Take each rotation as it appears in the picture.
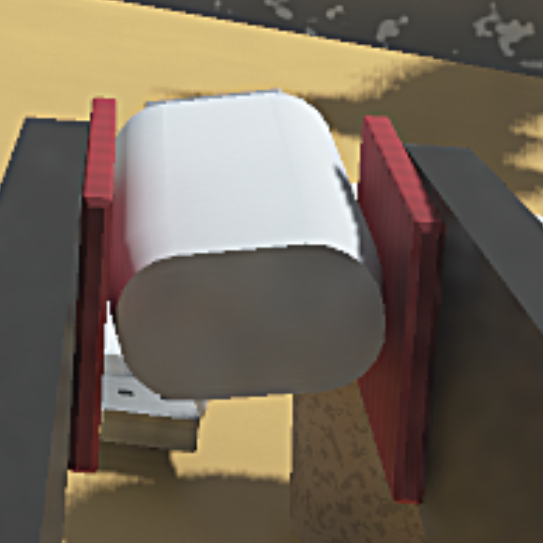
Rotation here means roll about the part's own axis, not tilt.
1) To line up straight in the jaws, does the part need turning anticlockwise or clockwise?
clockwise
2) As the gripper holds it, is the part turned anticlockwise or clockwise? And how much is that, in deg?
10 degrees anticlockwise
